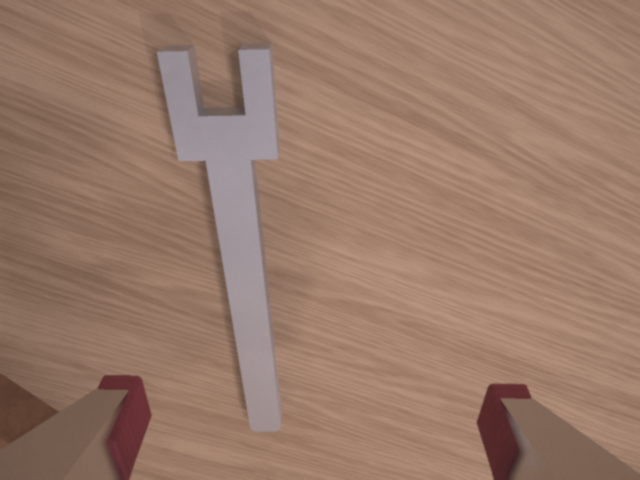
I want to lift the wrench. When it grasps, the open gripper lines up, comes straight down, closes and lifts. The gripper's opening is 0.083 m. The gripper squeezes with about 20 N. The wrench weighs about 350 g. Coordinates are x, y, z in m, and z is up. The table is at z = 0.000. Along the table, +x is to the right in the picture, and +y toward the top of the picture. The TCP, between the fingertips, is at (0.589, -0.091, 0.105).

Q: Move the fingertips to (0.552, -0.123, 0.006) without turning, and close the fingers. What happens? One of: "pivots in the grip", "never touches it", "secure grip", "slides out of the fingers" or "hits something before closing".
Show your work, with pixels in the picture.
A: Open fingertips: (150, 264) and (330, 268)
Their height above the table: 0.006 m
Way in: clear.
The fingers overlap it by 0.005 m from their tips.
Width at the pads: 0.017 m
Once gripped, the pads press on it head-on.
Weight: about 350 g
Center of mass: (245, 267), 0.001 m horizontally from the middle of where it's gripped
The pads can hold that.
Answer: secure grip

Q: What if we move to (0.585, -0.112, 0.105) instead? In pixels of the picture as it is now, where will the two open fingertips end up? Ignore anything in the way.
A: (150, 447) and (454, 454)

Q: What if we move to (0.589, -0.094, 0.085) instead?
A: (172, 343) and (460, 350)
